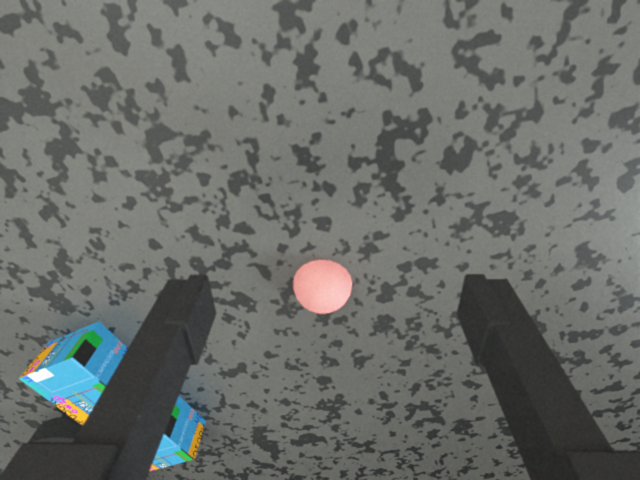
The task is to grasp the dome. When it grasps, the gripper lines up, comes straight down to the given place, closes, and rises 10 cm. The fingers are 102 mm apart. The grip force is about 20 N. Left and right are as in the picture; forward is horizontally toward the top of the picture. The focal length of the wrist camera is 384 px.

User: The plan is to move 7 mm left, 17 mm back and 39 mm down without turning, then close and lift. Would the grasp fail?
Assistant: Yes.

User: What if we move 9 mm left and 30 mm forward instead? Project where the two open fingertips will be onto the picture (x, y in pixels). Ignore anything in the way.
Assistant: (177, 232) and (451, 230)

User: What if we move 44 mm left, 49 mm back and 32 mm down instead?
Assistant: (163, 323) and (346, 323)
